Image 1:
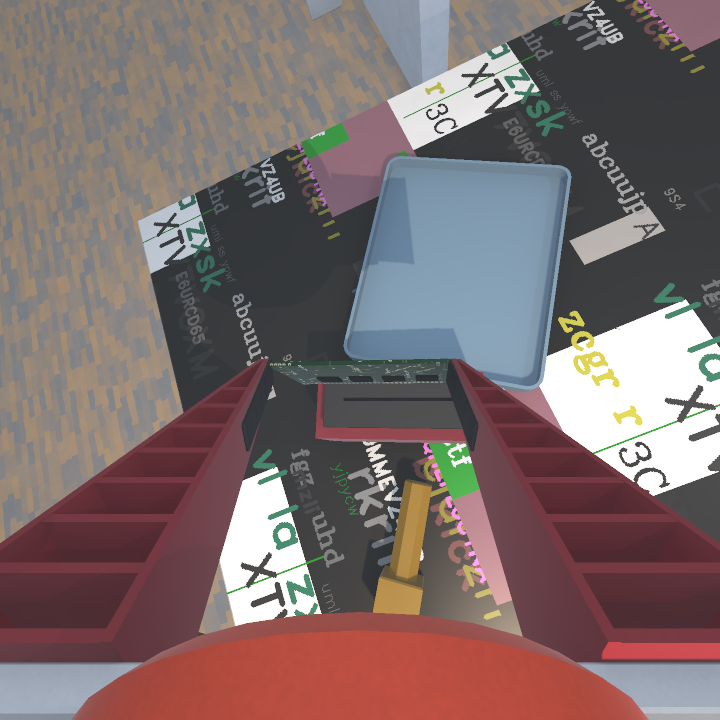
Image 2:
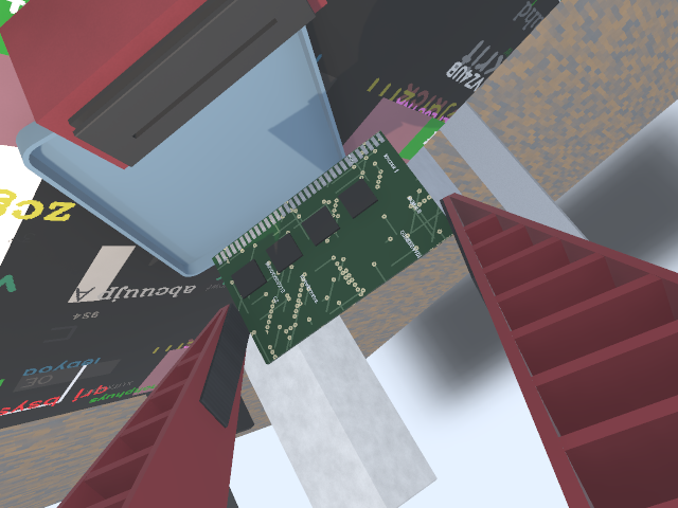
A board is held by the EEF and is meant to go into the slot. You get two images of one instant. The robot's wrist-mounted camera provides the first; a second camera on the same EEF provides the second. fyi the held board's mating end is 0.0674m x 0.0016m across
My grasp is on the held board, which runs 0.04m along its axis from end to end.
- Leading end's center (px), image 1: [371, 382]
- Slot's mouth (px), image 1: [397, 399]
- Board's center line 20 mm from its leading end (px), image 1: [364, 373]
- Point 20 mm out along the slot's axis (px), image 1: [393, 394]
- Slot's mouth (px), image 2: [203, 80]
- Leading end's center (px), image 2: [294, 196]
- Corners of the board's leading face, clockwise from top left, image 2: [214, 255], [376, 132], [378, 134], [217, 256]
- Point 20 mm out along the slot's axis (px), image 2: [225, 117]
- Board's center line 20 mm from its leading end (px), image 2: [324, 245]
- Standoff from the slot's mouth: 62.4 mm
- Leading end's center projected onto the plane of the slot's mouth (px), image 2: [214, 69]
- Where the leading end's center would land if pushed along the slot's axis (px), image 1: [387, 400]
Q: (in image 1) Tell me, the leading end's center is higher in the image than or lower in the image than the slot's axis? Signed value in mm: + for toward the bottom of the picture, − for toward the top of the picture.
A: 0.3
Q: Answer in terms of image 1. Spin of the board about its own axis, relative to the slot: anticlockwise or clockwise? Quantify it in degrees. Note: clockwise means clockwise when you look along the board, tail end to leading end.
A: 0.0 degrees
